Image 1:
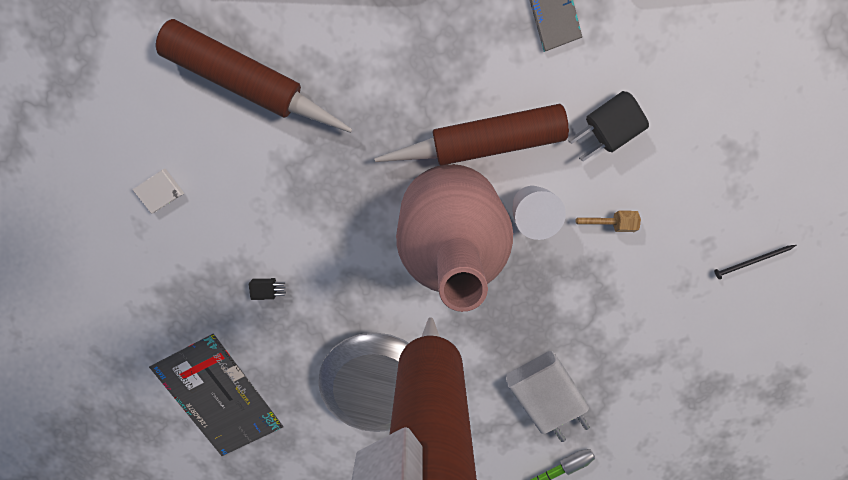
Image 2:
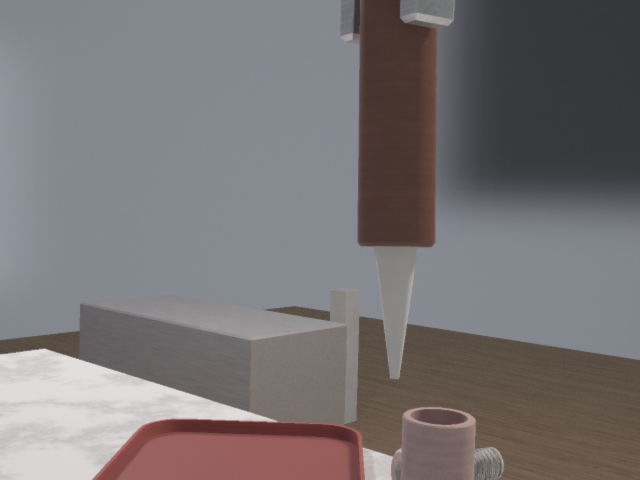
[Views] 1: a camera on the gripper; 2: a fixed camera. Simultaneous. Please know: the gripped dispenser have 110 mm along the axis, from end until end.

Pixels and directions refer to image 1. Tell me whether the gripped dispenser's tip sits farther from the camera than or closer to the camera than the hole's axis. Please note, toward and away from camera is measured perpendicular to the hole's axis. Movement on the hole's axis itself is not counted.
Farther
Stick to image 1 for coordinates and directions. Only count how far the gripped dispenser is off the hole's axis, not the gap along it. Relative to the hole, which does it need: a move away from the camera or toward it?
toward
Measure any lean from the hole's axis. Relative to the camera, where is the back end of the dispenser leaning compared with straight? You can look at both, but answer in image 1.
Toward the camera
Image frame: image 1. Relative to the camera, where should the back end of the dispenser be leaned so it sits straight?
Away from the camera
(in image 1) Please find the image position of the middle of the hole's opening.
(463, 290)
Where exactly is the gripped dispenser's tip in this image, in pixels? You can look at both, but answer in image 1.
(430, 320)
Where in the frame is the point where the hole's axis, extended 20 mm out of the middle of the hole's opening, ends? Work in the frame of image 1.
(467, 311)
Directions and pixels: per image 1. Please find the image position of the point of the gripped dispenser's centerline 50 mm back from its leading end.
(430, 386)
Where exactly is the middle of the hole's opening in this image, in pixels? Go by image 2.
(438, 416)
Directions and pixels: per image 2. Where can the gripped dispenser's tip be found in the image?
(394, 378)
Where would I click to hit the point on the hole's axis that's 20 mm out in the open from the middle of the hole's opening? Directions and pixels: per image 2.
(441, 346)
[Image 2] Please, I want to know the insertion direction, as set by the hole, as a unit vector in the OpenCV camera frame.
[-0.02, 1.00, 0.05]
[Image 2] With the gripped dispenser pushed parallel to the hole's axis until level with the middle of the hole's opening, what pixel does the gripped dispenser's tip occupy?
(393, 422)
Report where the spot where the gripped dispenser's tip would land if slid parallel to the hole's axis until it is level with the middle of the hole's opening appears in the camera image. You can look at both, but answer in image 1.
(430, 306)
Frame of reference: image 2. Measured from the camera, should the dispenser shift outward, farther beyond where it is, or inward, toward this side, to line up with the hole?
Outward
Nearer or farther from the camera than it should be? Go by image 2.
nearer
